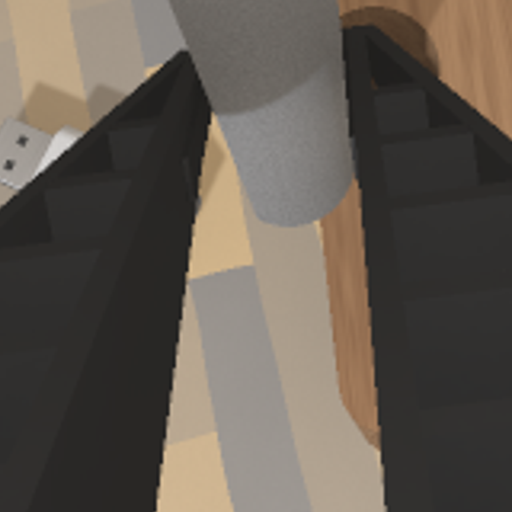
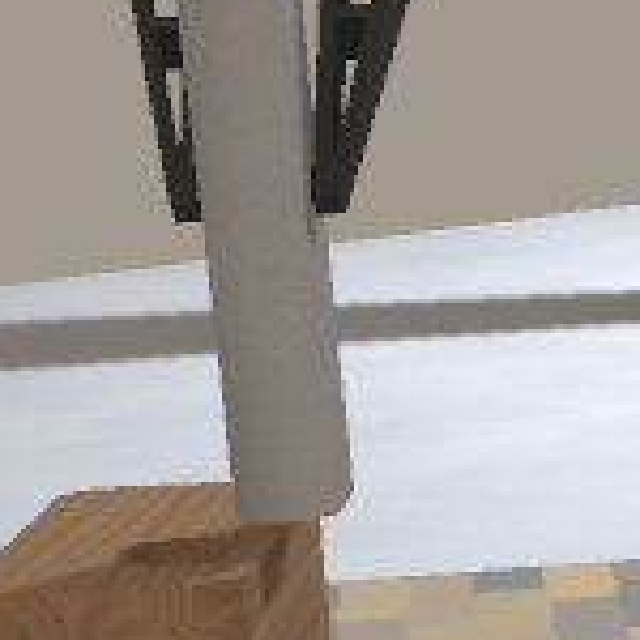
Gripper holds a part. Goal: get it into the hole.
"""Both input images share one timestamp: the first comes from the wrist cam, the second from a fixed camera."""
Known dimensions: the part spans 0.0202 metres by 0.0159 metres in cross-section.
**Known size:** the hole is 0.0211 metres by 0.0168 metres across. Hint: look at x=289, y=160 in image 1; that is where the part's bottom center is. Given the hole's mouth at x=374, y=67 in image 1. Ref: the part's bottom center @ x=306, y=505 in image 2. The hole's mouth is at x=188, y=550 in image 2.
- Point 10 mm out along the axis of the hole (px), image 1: x=371, y=45
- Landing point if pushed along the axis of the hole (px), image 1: x=291, y=165
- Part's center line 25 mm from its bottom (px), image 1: x=275, y=106
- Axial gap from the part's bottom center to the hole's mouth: 3 mm
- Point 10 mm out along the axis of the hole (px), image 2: x=182, y=480
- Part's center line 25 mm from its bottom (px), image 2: x=287, y=331

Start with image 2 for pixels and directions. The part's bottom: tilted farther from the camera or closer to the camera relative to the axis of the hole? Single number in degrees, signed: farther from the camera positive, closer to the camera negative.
1

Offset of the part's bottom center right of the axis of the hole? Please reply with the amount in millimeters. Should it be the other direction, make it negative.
17
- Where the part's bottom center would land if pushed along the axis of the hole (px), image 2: x=308, y=526

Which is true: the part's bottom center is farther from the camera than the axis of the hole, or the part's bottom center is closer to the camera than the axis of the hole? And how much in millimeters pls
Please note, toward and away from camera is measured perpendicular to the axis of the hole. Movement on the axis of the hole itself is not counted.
11 mm farther

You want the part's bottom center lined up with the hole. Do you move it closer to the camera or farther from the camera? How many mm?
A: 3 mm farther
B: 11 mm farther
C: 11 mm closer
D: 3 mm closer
C

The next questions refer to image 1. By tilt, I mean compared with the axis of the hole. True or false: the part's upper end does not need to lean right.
true

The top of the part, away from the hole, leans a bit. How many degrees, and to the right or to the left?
2° to the right
